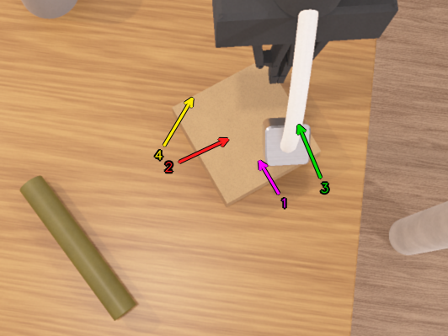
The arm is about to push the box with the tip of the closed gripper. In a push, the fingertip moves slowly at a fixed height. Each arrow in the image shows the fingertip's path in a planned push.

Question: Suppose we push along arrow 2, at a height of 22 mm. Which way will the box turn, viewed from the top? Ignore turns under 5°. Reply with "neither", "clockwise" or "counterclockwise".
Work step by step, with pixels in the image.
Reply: The push goes from (179, 161) to (227, 139).
In the image, it goes mostly right.
The center of mass is at (245, 132).
The push's line passes through the center of mass.
Pushing right, through the center of mass, slides it with almost no turn.
Answer: neither
